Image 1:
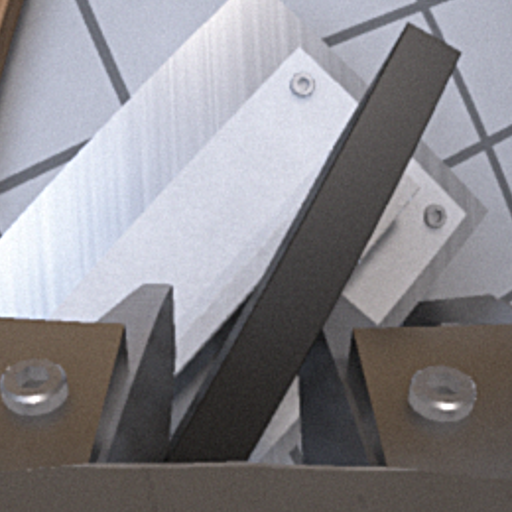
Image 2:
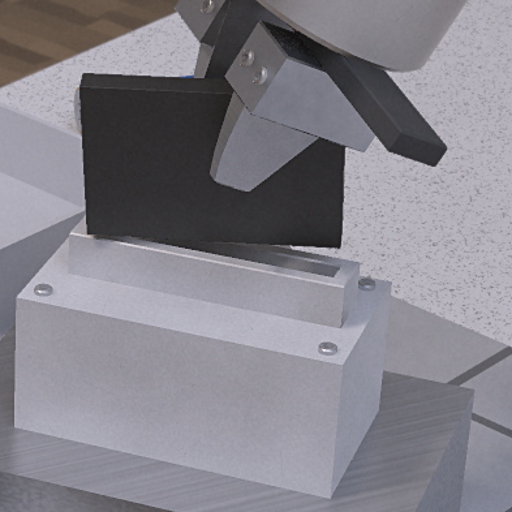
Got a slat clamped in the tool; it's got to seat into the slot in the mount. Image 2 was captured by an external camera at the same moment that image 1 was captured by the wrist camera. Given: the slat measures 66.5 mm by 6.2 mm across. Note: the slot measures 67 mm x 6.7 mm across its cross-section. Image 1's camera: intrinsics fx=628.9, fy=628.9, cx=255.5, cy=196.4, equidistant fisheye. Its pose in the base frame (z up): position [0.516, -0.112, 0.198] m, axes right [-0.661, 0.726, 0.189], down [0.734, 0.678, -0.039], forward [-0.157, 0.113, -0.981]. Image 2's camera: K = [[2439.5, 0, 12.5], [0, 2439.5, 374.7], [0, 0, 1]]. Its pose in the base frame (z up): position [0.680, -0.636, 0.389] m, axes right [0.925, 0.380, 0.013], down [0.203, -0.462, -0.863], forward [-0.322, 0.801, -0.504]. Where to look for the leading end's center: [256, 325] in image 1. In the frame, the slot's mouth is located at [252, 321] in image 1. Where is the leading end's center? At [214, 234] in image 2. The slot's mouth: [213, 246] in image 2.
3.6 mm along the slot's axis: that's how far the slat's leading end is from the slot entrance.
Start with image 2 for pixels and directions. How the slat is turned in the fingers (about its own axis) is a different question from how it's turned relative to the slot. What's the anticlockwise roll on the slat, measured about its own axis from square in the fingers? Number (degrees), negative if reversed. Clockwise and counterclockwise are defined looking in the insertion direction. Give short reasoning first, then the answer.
Across its leading end, its midline runs from [88, 227] to [341, 241]
Square in the fingers, that would run from [94, 265] to [330, 204]
So it's rolled about 28° clockwise
So: -28
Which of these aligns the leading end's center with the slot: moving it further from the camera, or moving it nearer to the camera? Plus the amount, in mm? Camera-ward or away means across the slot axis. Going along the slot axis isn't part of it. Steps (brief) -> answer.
Image 2: leading end at [214, 234], slot at [213, 246]
Image 1: leading end at [256, 325], slot at [252, 321]
Let g be the gap along the axis, d the offset away from image 2's camera, and s the offset to the right in image 2
s ≈ 0.0 mm
In image 2 it looks 3.3 mm out along the axis: 0.89 g + 0.46 d = 3.3
In image 1 it looks 0.9 mm out along the axis: 0.24 g + 0.94 d + 0.26 s = 0.9
Solving: g = 3.7 mm, d = 0.0 mm
So: 0.0 mm
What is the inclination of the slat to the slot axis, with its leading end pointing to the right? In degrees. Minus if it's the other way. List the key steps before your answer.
Leading end at [214, 234]
30 mm back along its center line: [213, 141]
If it were straight, that would be at [220, 129]
The difference has a component of 6.5 px to the left
At about 3.93 px/mm, that's 6.5 / 3.93 = 1.7 mm
Its tail end leans asin(1.7 / 30) = 3° that way, so its leading end points to the right
So: 3
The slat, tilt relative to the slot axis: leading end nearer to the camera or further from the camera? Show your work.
If it were straight, the slat would be seen about 63° from end-on
It's seen about 52° from end-on
Its tail end leans 63 - 52 = 11° nearer to the camera, so its leading end points further from the camera
So: Further
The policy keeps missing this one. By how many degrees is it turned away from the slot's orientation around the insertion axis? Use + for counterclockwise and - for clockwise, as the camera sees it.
12°
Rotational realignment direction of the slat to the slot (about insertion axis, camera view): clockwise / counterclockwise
clockwise
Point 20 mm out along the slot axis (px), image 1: [279, 344]
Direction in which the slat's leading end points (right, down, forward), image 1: [-0.03, 0.17, 0.98]
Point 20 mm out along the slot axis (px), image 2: [217, 178]
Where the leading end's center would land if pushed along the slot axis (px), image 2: [213, 246]
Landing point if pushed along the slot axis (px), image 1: [252, 321]
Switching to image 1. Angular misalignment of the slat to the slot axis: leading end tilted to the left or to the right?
Right
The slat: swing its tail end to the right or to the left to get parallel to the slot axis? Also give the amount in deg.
Right, 9°
